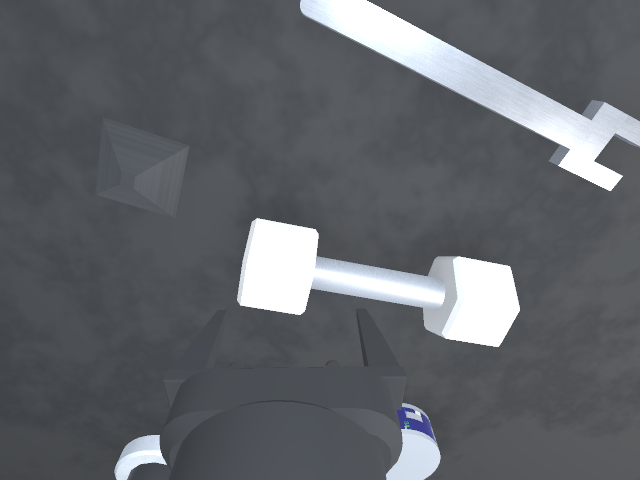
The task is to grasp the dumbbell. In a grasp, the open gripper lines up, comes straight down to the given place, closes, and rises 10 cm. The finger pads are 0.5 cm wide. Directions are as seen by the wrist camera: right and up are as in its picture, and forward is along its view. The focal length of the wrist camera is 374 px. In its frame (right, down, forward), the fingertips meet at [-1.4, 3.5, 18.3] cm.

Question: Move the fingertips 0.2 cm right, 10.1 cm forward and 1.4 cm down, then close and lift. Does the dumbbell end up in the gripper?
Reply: No

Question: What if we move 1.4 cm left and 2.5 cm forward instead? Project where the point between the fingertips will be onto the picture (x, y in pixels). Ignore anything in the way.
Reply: [270, 303]

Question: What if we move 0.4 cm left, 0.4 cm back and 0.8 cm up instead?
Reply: [283, 296]

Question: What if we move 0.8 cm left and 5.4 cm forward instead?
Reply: [285, 295]

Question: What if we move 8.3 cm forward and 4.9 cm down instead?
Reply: [300, 359]
